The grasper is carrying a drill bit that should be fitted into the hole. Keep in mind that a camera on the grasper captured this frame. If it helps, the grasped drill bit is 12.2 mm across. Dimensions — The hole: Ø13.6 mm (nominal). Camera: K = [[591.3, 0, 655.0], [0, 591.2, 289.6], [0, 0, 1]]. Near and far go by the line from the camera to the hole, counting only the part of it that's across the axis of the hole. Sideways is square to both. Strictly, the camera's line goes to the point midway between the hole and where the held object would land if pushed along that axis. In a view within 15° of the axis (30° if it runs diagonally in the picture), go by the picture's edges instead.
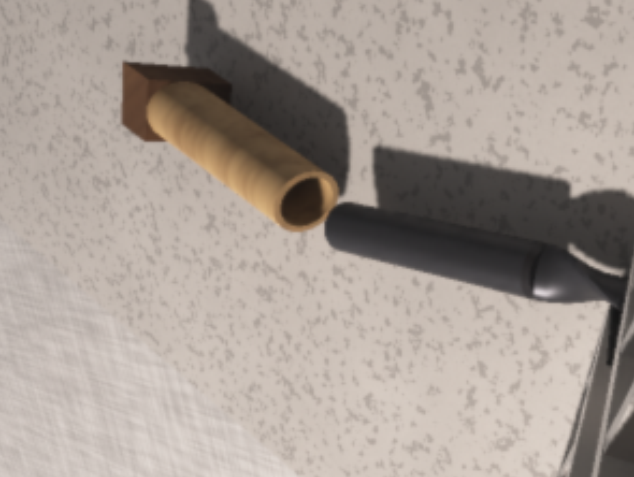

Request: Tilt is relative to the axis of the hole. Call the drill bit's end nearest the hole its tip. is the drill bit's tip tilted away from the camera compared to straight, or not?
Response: yes

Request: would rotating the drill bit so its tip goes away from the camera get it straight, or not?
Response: no

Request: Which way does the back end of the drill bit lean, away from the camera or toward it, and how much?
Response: Toward the camera, 12 degrees.

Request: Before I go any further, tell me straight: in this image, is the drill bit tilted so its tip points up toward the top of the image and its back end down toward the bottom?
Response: No

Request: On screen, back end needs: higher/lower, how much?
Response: Lower, 16°
